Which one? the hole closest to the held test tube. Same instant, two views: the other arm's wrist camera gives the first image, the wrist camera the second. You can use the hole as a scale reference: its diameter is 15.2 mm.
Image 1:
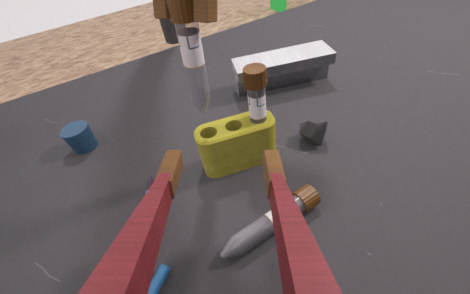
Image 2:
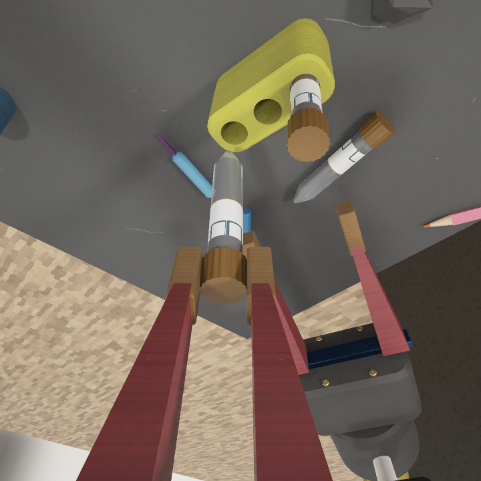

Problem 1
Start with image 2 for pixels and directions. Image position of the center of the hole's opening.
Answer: (234, 133)
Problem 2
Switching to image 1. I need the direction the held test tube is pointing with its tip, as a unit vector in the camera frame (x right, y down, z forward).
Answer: [0.06, 0.70, 0.72]
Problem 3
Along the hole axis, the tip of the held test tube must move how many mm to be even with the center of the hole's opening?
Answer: 20.7 mm
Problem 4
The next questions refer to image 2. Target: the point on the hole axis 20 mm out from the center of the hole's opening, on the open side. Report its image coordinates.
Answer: (231, 155)
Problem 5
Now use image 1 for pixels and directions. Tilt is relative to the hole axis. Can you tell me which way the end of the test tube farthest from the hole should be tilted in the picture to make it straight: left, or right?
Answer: Left
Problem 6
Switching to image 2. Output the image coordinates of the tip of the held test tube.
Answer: (228, 153)
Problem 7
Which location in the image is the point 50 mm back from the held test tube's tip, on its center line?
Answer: (226, 222)
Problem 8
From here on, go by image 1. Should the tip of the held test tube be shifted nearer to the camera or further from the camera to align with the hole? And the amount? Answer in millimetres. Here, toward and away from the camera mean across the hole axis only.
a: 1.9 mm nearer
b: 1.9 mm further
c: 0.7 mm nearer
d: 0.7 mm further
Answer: a
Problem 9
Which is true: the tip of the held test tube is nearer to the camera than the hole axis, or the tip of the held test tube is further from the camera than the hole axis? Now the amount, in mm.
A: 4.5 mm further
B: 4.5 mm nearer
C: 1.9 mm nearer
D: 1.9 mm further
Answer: D
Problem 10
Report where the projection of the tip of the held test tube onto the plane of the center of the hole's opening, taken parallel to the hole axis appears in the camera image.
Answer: (208, 131)
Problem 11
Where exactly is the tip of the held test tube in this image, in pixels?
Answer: (203, 111)
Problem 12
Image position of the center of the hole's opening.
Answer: (208, 132)
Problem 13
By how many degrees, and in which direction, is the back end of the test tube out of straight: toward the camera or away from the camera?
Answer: 2.4°, toward the camera
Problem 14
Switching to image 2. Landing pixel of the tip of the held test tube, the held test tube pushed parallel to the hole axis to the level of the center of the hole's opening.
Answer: (232, 130)
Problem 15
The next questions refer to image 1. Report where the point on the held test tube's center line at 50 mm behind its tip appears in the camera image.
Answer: (192, 53)
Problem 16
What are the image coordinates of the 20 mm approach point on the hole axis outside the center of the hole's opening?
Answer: (203, 113)
